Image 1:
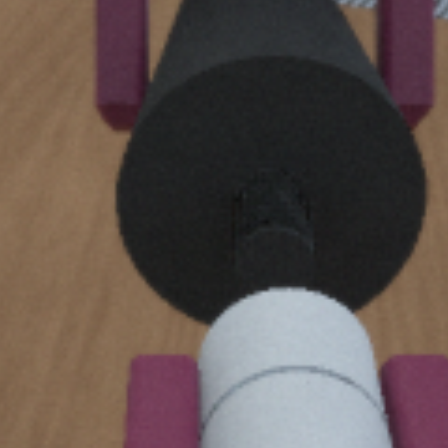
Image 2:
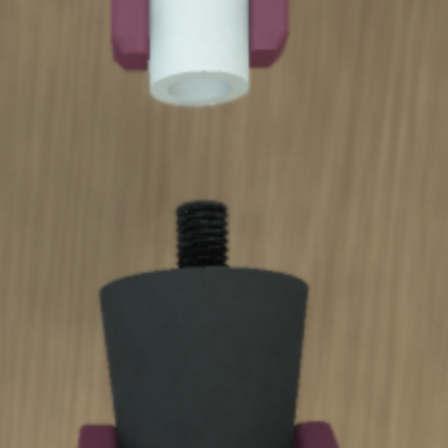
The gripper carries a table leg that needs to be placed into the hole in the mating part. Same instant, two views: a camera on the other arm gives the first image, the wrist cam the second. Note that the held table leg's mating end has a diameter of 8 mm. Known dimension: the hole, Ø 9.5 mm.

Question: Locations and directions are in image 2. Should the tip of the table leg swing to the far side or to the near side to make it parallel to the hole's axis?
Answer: near side
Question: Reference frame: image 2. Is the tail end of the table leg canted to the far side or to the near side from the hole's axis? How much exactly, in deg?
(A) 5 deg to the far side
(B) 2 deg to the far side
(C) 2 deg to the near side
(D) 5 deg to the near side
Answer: D
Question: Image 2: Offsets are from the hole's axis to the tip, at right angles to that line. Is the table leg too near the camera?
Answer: Yes
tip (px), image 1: [275, 265]
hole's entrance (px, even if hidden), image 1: [285, 368]
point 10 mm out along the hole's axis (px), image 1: [280, 317]
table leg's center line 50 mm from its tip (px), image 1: [259, 58]
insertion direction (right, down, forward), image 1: [0.00, 0.50, -0.87]
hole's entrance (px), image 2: [199, 89]
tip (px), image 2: [201, 207]
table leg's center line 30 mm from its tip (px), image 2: [204, 409]
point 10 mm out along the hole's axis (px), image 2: [200, 156]
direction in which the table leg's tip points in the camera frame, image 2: [-0.01, -1.00, 0.05]
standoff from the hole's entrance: 17.9 mm
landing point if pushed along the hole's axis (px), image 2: [200, 85]
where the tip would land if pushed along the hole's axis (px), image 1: [285, 352]
